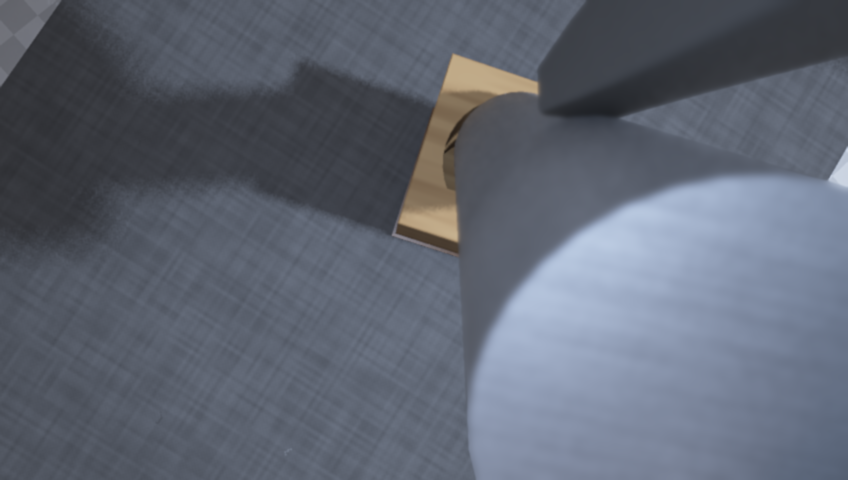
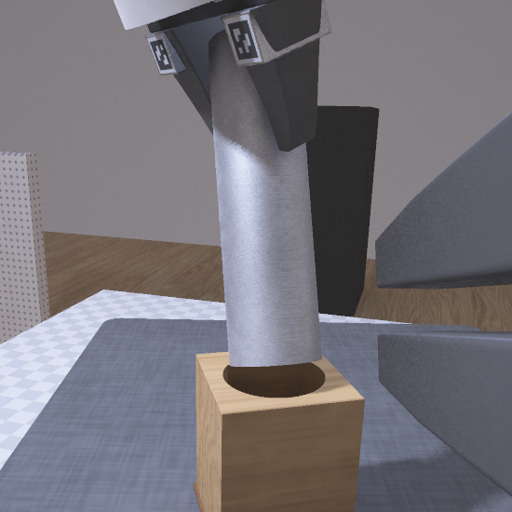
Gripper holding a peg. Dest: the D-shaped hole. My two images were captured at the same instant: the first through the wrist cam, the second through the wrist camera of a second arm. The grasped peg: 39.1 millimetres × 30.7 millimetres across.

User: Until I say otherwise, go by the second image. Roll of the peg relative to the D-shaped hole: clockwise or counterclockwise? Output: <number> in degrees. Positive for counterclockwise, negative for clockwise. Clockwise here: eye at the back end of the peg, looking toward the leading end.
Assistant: 6

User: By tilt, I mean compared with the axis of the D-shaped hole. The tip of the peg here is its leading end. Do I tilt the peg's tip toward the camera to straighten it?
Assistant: No.

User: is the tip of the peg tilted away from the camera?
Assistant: no

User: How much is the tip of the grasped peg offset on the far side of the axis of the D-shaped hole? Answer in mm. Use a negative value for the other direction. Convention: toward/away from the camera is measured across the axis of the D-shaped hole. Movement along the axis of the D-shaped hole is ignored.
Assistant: -1.6

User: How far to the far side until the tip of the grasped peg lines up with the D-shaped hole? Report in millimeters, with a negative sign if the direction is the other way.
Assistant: 1.6
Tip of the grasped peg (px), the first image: [516, 156]
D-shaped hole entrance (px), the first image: [510, 165]
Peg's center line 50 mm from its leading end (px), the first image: [542, 190]
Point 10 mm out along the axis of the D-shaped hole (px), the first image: [517, 159]
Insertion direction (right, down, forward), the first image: [-0.06, 0.04, 1.00]
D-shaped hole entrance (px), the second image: [273, 374]
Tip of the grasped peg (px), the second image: [275, 361]
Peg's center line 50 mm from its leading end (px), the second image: [267, 244]
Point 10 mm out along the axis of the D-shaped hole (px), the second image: [274, 352]
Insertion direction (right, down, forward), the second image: [-0.02, 0.95, 0.30]
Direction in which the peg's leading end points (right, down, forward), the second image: [0.07, 1.00, -0.03]
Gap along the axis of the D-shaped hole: 6.5 mm
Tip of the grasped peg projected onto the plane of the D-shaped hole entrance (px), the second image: [275, 376]
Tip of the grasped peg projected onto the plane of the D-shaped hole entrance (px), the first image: [511, 160]
